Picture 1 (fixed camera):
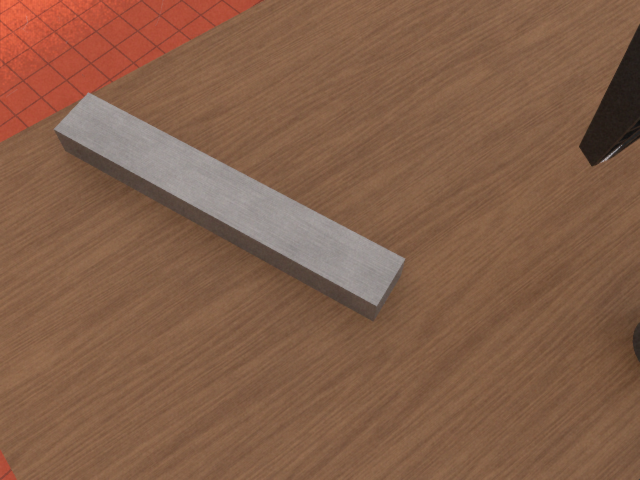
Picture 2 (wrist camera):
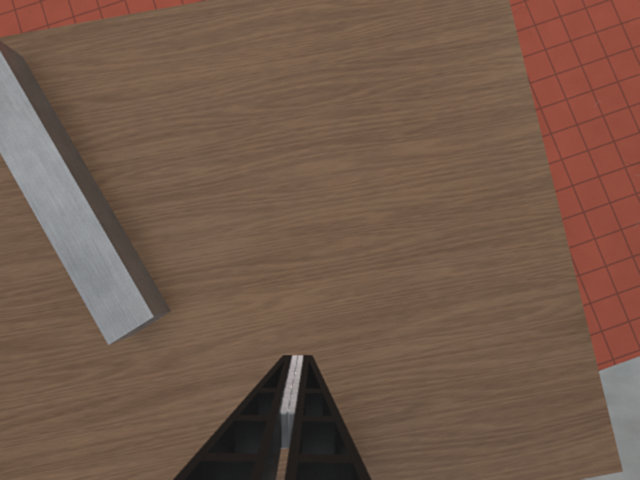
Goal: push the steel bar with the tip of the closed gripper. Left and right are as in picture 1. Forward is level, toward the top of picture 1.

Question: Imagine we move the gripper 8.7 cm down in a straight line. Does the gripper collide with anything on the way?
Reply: Yes.
